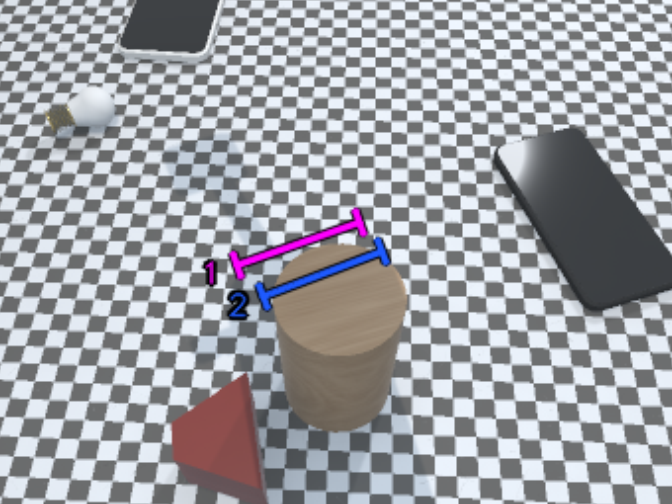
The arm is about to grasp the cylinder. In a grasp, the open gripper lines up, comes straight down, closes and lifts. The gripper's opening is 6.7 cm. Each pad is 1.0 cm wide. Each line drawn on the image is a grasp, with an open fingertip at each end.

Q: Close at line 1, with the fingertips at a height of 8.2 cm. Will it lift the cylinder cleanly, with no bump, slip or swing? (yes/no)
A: no
